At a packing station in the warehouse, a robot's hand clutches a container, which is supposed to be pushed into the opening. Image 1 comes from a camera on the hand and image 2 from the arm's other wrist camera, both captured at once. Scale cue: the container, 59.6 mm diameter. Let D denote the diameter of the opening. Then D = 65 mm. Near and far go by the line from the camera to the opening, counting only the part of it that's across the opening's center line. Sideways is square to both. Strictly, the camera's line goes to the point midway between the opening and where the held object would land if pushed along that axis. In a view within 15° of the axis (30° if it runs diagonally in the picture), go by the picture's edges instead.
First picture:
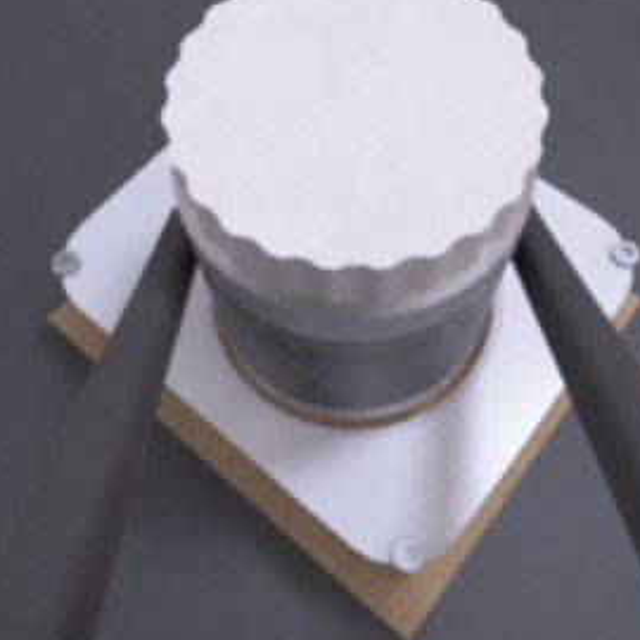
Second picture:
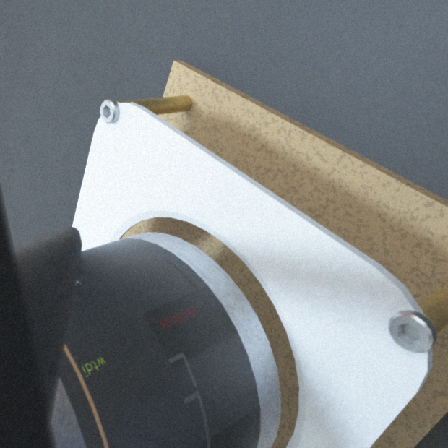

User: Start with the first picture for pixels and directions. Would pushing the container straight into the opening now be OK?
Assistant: Yes. It's lined up and straight, so push it straight in.
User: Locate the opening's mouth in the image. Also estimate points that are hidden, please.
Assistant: [352, 286]
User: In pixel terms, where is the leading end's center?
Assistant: [351, 290]
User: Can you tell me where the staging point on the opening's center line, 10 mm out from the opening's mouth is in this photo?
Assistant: [352, 268]
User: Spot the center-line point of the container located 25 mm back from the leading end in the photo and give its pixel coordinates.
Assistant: [352, 240]
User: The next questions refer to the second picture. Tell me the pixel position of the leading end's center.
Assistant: [179, 344]
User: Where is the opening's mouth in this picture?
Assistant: [179, 340]
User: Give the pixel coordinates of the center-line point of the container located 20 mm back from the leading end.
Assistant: [119, 374]
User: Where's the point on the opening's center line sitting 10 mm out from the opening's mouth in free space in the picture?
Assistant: [151, 354]
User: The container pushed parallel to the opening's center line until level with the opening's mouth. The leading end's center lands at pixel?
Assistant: [184, 342]
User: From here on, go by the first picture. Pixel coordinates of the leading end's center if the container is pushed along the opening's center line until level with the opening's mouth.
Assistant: [351, 293]
